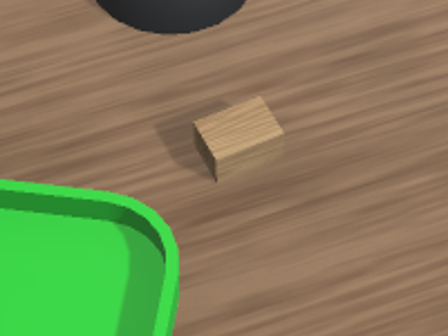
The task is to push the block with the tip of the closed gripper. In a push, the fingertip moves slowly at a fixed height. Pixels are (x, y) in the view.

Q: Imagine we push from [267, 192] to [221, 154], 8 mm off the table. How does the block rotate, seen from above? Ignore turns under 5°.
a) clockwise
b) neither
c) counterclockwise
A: a
